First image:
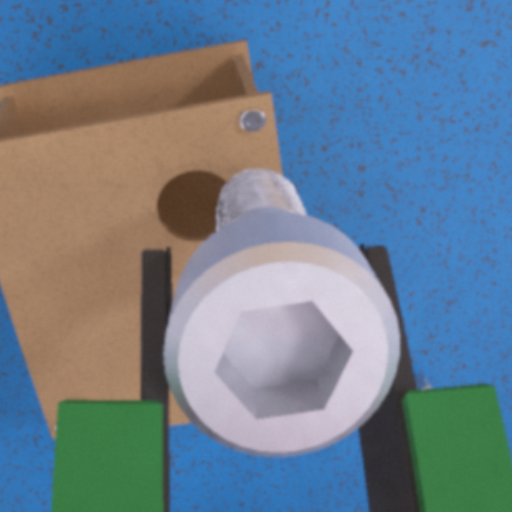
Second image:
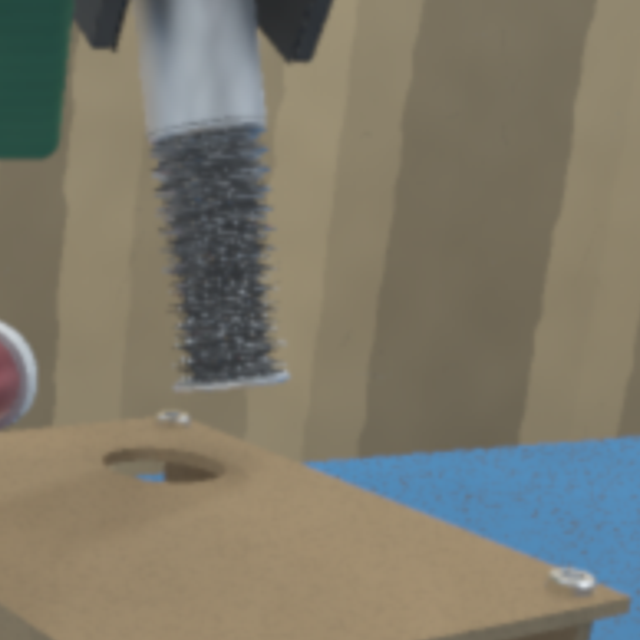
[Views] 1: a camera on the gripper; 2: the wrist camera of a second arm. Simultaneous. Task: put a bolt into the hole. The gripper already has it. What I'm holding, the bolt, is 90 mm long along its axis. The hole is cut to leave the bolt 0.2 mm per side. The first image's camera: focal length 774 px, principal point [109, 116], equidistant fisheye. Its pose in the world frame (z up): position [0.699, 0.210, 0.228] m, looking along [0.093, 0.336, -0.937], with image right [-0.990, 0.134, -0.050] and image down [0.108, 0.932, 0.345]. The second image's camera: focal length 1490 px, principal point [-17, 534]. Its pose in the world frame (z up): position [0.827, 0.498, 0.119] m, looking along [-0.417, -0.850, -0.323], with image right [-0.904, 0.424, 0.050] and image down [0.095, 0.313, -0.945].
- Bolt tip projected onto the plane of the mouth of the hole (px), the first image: [252, 187]
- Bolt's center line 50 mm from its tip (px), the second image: [201, 82]
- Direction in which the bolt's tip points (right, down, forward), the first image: [0.15, -0.11, 0.98]
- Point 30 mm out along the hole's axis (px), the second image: [180, 281]
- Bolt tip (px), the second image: [231, 386]
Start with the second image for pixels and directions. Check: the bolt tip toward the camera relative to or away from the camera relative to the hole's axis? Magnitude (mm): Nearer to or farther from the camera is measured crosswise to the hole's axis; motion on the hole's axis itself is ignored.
Away, 11.4 mm
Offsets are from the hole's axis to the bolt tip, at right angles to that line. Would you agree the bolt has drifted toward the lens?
No
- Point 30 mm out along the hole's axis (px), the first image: [203, 268]
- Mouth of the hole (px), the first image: [196, 206]
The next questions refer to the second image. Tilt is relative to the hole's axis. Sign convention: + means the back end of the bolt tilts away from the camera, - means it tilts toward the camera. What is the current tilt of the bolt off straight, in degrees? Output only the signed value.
+10
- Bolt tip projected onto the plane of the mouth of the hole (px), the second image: [224, 452]
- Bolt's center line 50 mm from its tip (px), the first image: [269, 269]
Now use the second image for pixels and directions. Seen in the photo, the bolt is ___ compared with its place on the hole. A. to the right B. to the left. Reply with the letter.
A
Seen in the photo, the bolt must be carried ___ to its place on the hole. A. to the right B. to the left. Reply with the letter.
B
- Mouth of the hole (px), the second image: [163, 464]
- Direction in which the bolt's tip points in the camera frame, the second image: [0.12, 0.98, 0.13]
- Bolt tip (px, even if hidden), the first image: [258, 207]
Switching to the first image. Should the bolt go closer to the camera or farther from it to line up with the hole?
Farther
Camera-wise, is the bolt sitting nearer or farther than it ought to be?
nearer
